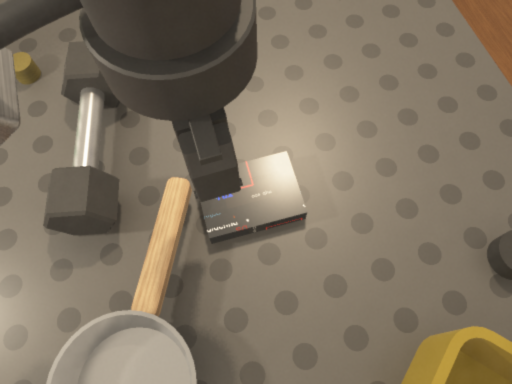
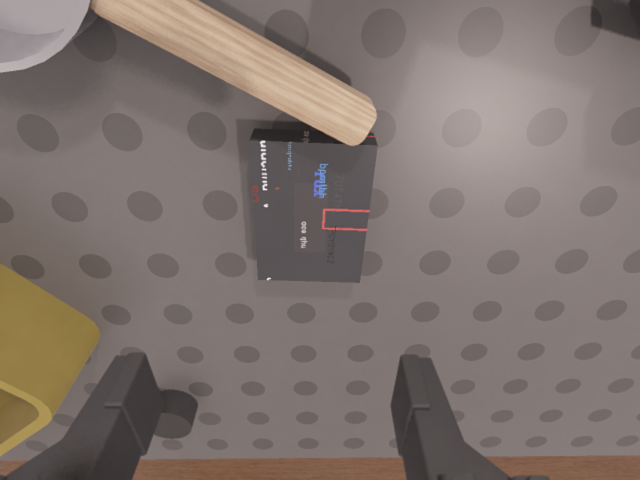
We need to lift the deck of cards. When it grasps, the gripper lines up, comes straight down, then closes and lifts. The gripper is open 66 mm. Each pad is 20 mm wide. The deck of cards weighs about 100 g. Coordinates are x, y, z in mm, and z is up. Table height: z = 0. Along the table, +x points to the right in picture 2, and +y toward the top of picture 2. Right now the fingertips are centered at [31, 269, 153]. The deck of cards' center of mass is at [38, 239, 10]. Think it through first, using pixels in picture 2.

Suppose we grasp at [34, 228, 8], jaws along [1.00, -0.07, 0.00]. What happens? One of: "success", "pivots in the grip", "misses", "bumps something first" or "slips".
Open fingertips: [254, 222] and [355, 228]
Their height above the table: 8 mm
Way in: a finger hits the deck of cards at [366, 223].
Answer: bumps something first
